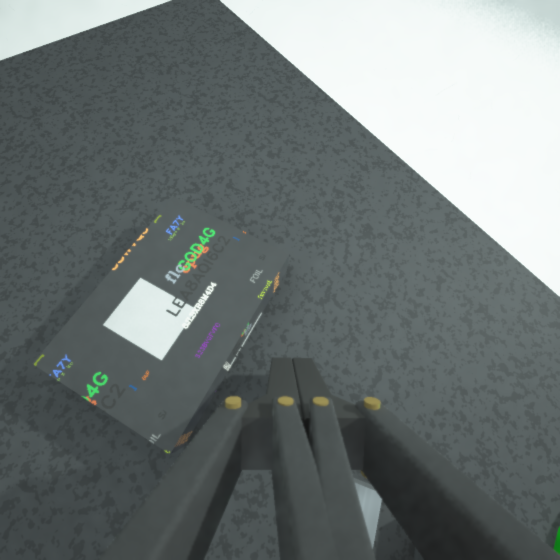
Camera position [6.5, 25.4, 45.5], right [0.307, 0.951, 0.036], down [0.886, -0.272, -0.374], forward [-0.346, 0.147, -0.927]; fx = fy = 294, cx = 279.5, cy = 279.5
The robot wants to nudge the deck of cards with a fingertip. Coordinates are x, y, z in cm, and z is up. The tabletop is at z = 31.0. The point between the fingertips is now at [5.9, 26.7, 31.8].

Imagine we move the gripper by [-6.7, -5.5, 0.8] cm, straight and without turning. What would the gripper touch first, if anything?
The deck of cards

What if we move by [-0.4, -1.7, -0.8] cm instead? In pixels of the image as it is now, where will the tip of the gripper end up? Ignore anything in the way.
[252, 378]
